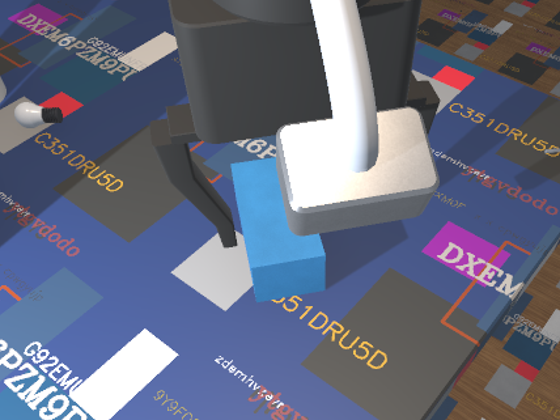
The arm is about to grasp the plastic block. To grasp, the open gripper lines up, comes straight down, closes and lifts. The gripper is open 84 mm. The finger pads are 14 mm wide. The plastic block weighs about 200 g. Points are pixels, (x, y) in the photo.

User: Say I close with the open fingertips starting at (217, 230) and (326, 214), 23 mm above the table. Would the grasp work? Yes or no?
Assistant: Yes
